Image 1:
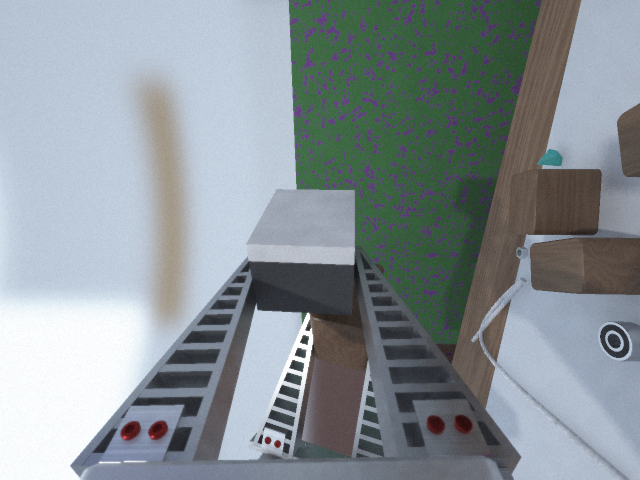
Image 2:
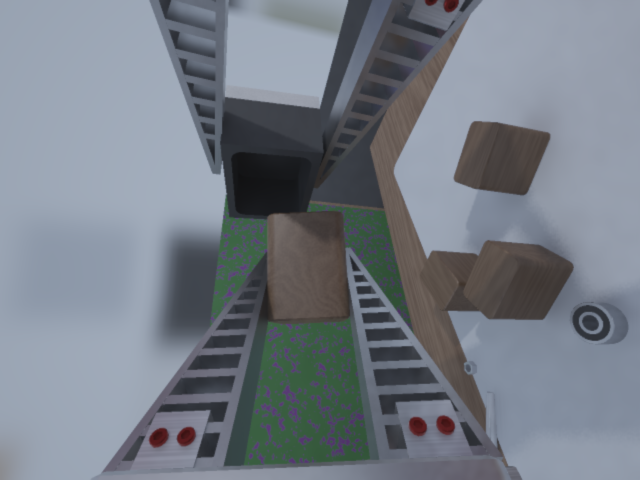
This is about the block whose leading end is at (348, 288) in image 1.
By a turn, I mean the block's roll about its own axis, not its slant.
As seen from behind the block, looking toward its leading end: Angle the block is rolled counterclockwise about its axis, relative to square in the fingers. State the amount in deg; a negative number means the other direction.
0.0
